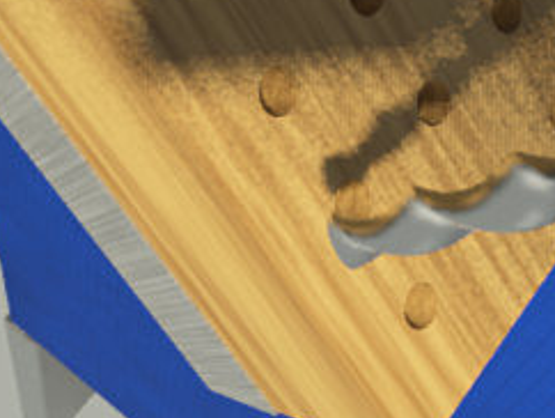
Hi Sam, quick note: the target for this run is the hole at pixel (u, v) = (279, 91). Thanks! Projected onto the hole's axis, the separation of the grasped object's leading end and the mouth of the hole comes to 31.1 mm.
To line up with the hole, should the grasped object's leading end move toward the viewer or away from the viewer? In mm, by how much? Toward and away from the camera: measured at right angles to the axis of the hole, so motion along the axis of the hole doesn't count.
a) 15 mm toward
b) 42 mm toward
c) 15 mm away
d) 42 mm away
c

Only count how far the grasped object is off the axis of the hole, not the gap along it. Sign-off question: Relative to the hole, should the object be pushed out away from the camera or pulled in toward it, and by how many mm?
Out away from the camera, 15 mm

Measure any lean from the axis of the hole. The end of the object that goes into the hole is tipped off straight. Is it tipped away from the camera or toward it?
away

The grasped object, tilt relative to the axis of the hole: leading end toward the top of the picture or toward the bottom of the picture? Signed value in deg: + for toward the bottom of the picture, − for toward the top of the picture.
+14

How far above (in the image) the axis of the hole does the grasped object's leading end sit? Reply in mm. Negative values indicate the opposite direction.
-17

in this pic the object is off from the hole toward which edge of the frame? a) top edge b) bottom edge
b
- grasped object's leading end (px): (342,239)
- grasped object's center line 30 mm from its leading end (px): (500,196)
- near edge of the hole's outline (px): (259,87)
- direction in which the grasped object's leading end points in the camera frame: [-0.33, 0.28, 0.90]
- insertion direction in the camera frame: [-0.57, 0.00, 0.82]
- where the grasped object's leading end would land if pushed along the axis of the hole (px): (177,204)
